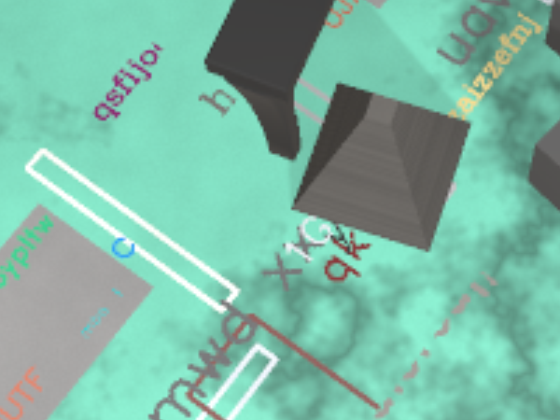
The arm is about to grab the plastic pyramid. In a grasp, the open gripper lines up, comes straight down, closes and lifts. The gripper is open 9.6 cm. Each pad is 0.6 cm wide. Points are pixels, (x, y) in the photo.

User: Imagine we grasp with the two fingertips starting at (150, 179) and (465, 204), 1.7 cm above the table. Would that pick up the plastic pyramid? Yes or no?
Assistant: No
